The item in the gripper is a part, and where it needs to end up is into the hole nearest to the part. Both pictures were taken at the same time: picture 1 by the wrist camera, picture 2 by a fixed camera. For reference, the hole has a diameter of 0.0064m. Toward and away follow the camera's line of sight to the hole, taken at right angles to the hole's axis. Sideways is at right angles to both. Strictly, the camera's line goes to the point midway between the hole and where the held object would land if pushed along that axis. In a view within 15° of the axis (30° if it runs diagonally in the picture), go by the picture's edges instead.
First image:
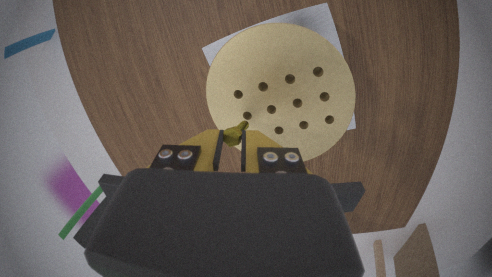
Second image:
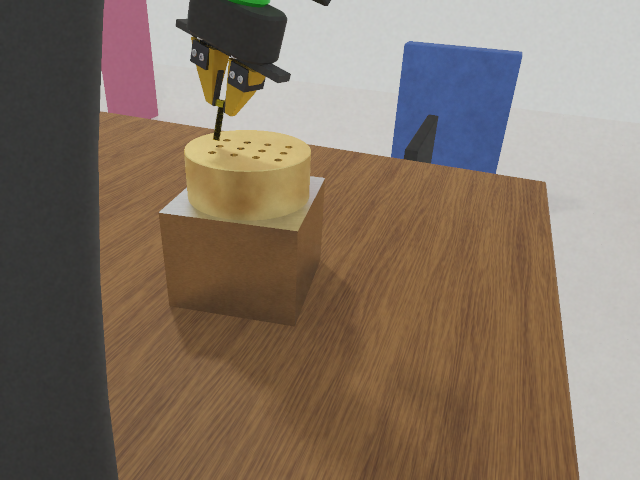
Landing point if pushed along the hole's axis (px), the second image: [216, 147]
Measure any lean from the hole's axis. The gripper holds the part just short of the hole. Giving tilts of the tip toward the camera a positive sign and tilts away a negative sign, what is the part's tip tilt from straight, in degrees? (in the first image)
-15°
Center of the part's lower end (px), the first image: [244, 124]
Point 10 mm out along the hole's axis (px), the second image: [219, 134]
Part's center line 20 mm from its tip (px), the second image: [220, 114]
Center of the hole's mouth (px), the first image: [247, 115]
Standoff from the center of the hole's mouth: 6.0 mm
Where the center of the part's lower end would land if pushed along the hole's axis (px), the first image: [247, 120]
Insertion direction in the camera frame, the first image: [0.25, -0.54, 0.80]
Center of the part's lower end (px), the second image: [216, 140]
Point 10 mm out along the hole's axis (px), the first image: [243, 122]
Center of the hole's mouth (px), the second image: [219, 146]
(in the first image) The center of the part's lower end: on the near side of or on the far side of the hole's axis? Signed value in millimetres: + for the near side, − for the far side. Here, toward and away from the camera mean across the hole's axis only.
-3.4
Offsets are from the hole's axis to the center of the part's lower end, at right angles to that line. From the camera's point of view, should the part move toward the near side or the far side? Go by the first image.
Toward the near side.
